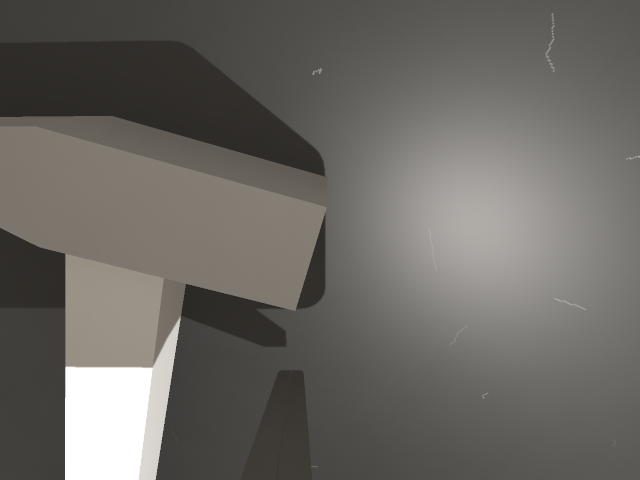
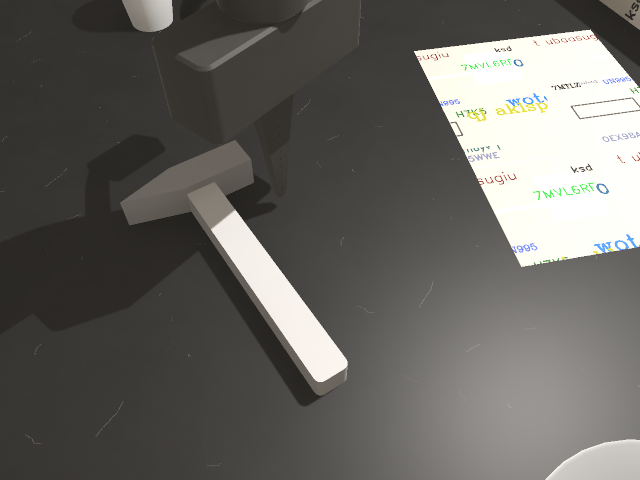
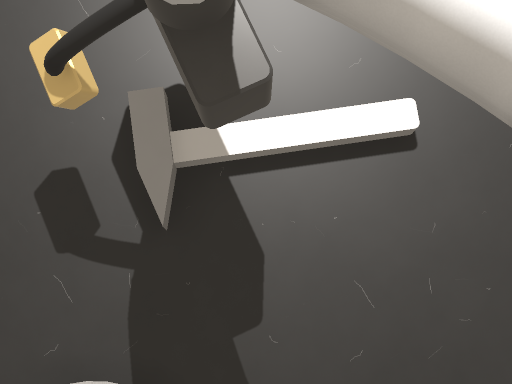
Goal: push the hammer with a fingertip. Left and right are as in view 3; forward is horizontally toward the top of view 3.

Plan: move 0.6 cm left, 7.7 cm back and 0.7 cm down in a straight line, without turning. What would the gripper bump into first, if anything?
The hammer
